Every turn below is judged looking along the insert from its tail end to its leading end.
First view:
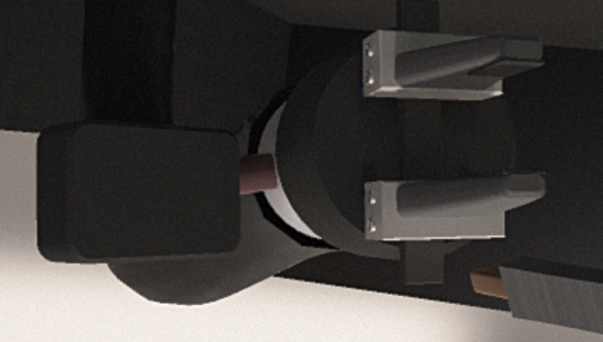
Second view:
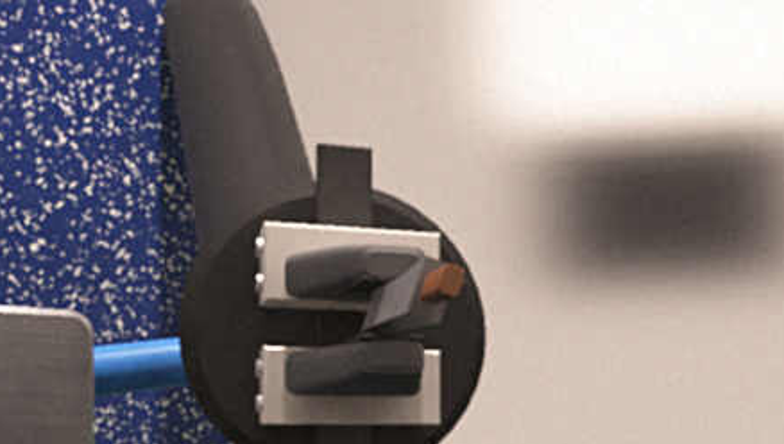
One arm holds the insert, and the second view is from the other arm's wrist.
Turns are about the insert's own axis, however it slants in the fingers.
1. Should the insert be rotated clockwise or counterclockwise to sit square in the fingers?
Clockwise

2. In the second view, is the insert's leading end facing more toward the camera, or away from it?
Toward

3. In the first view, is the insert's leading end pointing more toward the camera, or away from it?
Away
